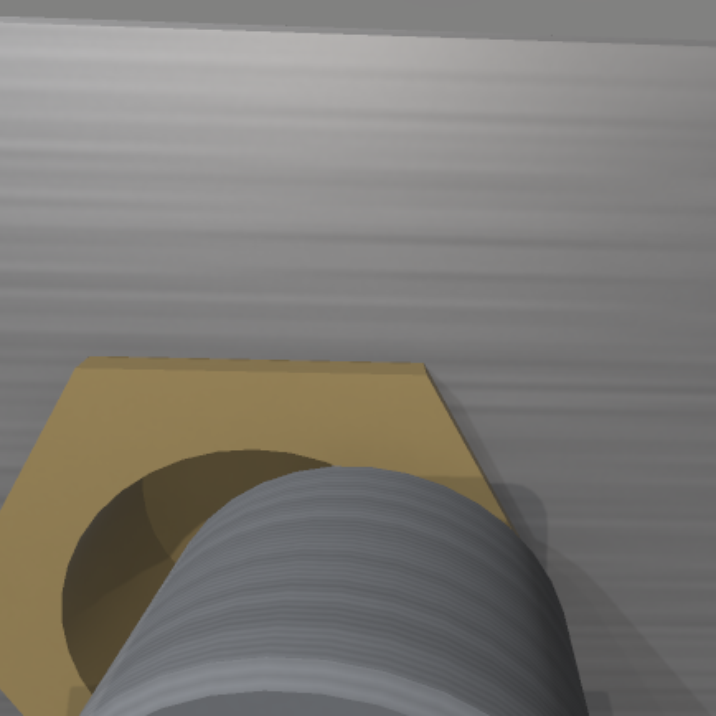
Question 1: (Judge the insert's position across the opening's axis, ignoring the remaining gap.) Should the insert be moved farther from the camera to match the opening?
Yes

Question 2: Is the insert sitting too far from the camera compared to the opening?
No

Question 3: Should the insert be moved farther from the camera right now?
Yes

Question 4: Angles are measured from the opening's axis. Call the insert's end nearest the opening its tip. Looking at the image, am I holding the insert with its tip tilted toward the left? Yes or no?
No

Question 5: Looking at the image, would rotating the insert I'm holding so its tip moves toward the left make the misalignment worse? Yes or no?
No

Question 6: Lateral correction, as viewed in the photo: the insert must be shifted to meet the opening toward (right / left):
Left
